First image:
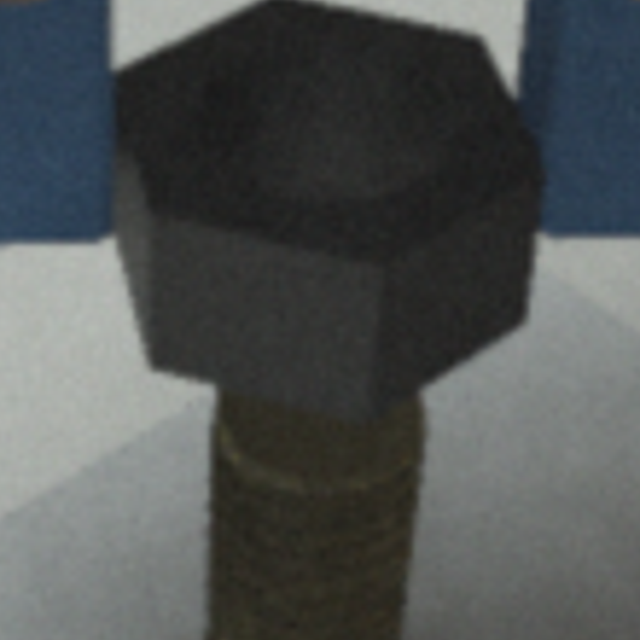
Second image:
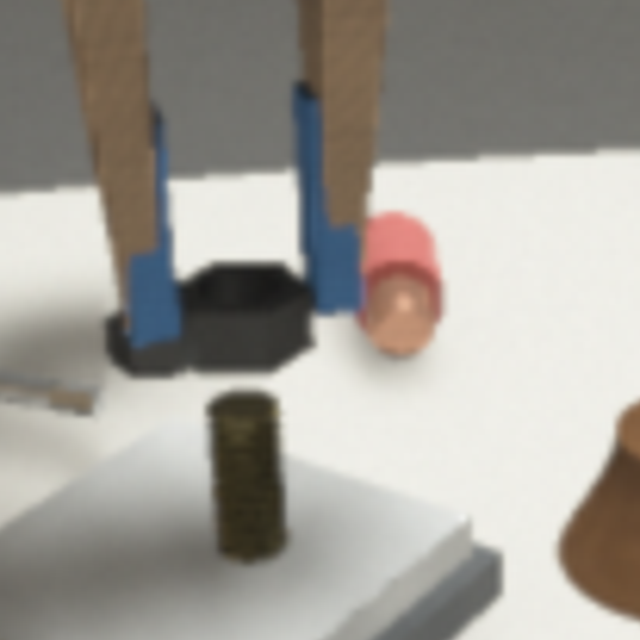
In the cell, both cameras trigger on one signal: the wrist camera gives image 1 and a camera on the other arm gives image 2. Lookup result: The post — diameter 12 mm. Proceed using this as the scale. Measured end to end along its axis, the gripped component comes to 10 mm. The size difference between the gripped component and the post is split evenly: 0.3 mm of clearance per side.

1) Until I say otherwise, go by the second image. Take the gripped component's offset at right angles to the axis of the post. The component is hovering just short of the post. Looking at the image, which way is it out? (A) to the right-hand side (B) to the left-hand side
A

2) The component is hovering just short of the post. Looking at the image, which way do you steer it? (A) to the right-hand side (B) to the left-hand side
B

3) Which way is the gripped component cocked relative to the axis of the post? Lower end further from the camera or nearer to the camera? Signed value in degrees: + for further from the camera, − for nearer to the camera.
0
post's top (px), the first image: [320, 407]
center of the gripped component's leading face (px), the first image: [315, 278]
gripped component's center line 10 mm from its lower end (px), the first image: [324, 122]
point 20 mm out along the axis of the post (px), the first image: [341, 110]
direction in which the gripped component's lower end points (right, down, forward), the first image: [0.00, 0.76, 0.64]
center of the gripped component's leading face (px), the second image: [243, 347]
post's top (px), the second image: [242, 404]
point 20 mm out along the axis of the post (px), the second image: [234, 286]
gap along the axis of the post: 9.5 mm
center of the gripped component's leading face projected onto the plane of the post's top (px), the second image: [247, 402]
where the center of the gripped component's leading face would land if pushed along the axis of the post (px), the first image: [306, 411]

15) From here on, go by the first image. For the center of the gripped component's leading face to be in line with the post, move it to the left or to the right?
right

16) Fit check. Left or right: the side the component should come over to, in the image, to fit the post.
Right
